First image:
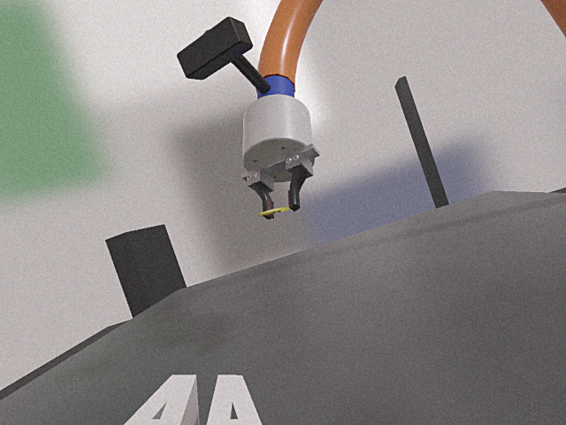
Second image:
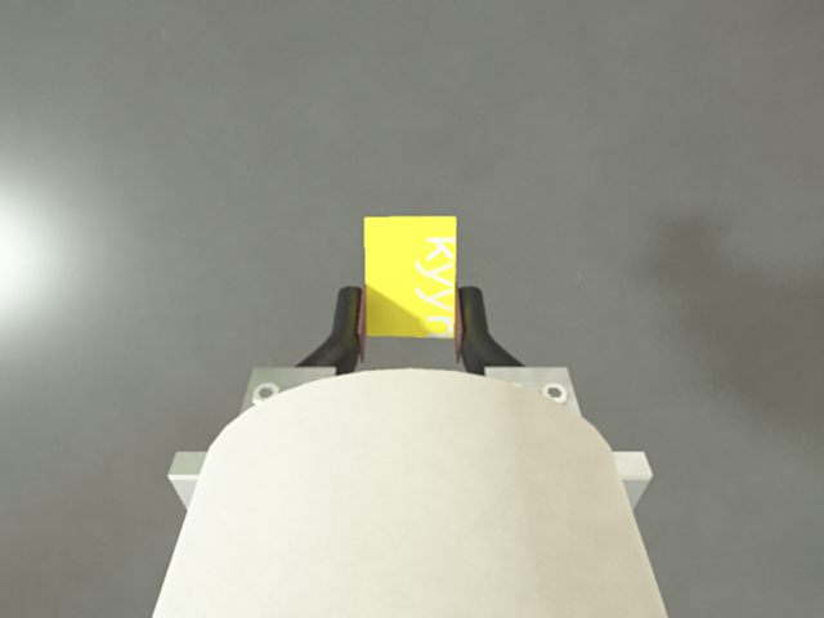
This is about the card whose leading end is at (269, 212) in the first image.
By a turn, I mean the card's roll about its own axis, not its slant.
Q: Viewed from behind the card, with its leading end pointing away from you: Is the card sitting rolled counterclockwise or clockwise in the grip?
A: counterclockwise
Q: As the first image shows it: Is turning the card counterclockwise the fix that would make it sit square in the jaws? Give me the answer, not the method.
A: yes
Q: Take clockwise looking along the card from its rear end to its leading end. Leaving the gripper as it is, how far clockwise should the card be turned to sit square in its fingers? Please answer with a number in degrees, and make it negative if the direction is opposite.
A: 8.2
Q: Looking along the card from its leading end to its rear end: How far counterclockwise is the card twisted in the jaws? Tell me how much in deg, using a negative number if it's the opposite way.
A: -8.2
